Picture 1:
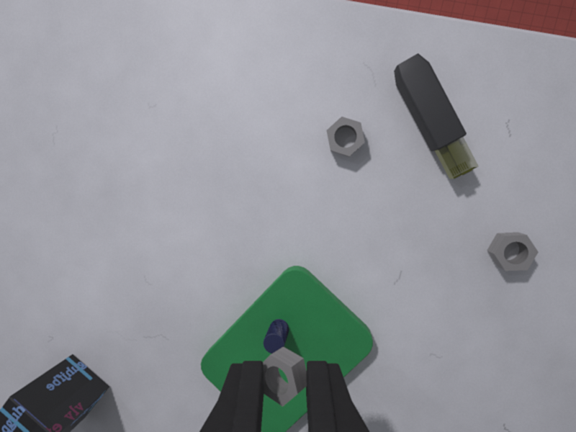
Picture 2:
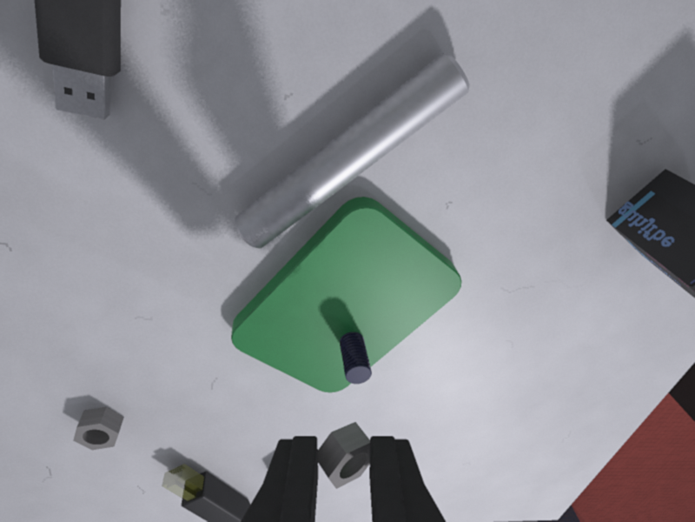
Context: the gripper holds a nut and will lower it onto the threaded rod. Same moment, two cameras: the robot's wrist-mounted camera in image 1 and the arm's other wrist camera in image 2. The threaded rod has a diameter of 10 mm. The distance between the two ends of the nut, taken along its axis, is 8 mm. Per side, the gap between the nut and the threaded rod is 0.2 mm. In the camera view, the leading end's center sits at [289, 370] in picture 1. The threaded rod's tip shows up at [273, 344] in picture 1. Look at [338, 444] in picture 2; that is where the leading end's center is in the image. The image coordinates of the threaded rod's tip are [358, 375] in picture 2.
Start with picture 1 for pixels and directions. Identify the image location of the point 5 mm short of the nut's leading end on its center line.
[282, 376]
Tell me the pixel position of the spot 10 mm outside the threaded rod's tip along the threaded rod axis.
[269, 354]
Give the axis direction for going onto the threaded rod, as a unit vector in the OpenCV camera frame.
[0.13, -0.10, 0.99]
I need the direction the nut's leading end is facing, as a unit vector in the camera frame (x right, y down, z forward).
[0.56, -0.06, 0.83]
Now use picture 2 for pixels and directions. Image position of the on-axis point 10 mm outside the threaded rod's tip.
[363, 398]
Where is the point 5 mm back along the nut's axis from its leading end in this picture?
[347, 456]
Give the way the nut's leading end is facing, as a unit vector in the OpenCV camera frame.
[-0.56, -0.48, 0.68]
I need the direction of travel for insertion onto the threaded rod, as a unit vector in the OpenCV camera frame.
[-0.13, -0.55, 0.83]
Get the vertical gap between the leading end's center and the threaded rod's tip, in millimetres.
25.0
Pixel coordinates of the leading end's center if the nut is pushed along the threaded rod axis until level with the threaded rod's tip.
[330, 381]
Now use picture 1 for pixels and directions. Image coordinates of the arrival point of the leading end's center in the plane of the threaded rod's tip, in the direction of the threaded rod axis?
[296, 341]
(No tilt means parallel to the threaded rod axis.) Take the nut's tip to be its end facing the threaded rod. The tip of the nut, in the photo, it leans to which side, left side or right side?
right
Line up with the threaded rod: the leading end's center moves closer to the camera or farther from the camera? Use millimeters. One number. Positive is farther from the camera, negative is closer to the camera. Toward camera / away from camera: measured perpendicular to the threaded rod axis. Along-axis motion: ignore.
4.5
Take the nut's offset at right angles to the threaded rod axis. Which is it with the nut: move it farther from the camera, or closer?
Move it farther from the camera, 4.5 mm.
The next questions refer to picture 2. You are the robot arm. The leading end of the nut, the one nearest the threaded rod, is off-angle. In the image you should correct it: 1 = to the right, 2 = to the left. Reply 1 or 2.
1
